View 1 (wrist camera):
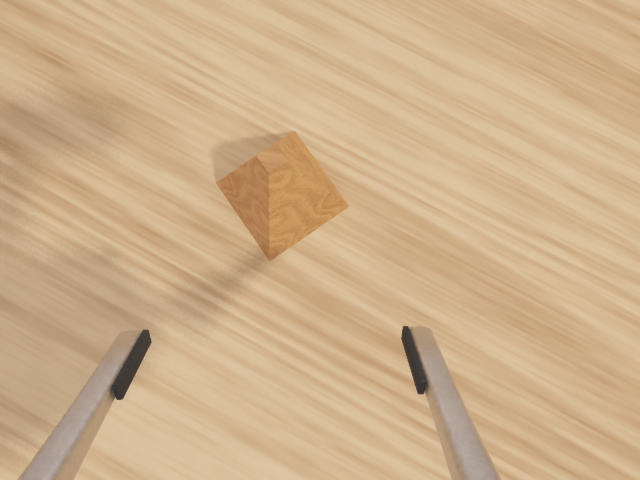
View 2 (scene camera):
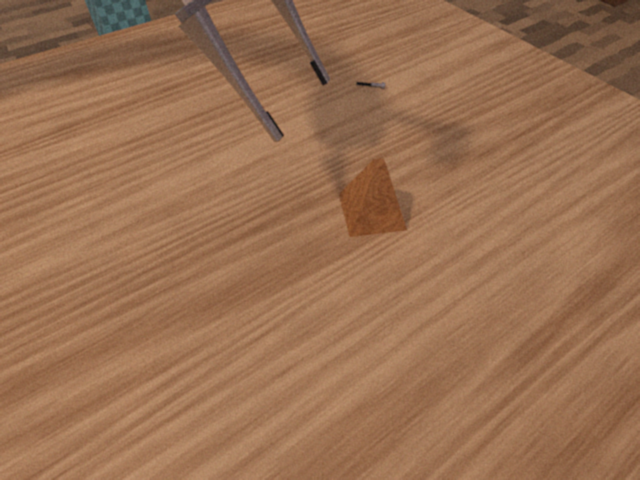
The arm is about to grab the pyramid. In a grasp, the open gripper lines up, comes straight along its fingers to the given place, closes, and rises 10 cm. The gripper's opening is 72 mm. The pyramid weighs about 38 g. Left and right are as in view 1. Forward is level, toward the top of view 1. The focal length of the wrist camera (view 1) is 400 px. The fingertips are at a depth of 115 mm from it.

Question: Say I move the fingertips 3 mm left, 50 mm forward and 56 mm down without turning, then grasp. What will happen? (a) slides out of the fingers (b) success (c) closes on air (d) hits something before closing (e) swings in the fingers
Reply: a

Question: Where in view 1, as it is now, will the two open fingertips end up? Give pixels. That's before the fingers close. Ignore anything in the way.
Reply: (200, 205) and (363, 204)
